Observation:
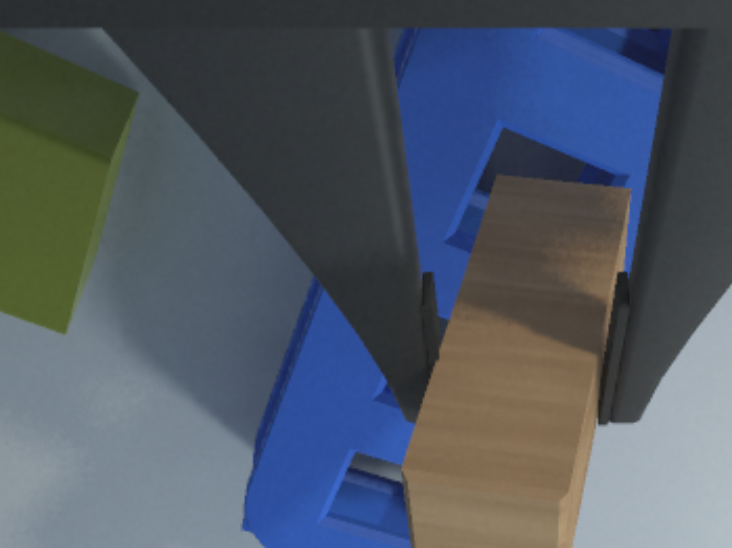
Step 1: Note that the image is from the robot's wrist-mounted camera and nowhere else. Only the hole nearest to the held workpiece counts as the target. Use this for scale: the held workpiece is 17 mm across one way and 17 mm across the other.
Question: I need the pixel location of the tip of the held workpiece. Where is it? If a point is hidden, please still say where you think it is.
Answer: [562, 235]
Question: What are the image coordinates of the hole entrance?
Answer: [534, 209]
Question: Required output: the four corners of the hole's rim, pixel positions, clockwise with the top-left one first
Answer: [503, 131], [616, 180], [562, 279], [454, 238]
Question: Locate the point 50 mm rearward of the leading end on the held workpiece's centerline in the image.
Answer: [488, 524]
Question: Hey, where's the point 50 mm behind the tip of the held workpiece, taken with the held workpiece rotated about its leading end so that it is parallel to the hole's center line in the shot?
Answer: [589, 500]
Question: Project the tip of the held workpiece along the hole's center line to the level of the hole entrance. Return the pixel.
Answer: [555, 169]
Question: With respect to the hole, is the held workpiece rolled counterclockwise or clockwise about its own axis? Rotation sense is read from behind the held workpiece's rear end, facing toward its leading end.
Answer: Counterclockwise
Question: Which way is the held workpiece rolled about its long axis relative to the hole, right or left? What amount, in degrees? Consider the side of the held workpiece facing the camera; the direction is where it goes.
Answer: Left, 24 degrees
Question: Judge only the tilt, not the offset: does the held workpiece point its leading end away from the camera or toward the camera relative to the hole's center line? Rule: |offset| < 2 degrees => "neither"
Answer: Toward
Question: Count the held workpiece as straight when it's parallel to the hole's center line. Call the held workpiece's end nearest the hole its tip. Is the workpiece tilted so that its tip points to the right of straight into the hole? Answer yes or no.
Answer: yes
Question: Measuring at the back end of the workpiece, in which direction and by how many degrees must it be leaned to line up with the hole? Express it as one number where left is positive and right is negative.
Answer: -12°
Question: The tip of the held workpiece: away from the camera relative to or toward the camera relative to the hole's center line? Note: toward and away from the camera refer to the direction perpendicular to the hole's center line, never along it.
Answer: Toward
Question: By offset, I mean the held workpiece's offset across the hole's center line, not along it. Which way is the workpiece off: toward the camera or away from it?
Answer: Toward the camera, 5.8 mm.
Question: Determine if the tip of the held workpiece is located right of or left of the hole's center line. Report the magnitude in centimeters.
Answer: Right, 0.36 cm
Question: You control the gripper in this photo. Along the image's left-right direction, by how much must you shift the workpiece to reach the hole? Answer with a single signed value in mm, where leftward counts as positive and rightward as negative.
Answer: +3.6 mm
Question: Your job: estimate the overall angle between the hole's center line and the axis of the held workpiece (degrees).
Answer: 13 degrees
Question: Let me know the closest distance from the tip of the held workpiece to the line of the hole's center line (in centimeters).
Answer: 0.68 cm
